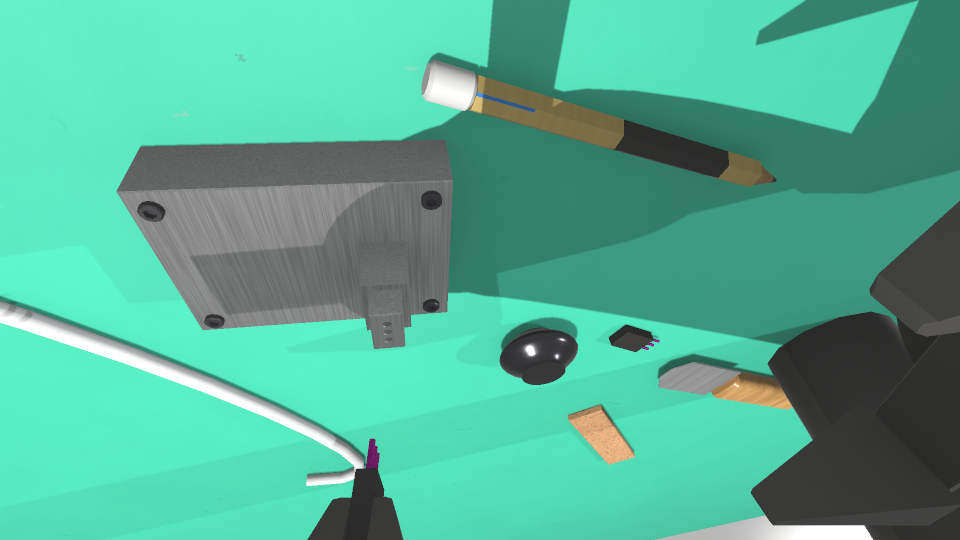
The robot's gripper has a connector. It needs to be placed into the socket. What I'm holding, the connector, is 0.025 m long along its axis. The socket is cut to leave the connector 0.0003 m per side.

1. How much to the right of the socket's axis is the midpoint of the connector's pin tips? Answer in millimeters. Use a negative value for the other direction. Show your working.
Tip at (374, 446), socket at (387, 332)
Gap along the axis ≈ 28.8 mm
Pushed straight in, it lands at (373, 339)
Its miss has a component of 14.1 px to the left
Scale that way ≈ 3.89 px/mm
Offset = 14.1 / 3.89 = 3.6 mm
Answer: -3.6

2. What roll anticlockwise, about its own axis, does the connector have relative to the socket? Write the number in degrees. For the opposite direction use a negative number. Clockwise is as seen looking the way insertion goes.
3

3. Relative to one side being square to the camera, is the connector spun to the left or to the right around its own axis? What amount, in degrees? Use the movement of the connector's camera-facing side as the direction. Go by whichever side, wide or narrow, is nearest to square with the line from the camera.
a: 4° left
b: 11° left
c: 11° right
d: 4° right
b

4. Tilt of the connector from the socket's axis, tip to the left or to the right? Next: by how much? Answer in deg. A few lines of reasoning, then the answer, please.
Tip at (374, 446)
10 mm back along its center line: (368, 493)
If it were straight, that would be at (375, 493)
The difference has a component of 6.1 px to the left
At about 4.87 px/mm, that's 6.1 / 4.87 = 1.3 mm
Its rear end leans asin(1.3 / 10) = 7° that way, so its tip points to the right
Answer: right, 7°

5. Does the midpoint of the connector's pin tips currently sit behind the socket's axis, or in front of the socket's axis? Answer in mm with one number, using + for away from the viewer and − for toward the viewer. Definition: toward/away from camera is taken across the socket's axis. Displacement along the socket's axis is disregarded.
3.0

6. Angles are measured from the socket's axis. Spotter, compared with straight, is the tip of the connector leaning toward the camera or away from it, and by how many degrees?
Away from the camera, 2°

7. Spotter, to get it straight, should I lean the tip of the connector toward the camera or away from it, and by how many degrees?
Toward the camera, 2°

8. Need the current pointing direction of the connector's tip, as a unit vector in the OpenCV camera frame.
[-0.02, -0.72, 0.70]

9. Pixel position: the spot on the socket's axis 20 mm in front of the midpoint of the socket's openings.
(390, 403)

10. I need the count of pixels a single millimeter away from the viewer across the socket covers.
2.2

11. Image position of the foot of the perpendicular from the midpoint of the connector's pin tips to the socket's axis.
(391, 440)
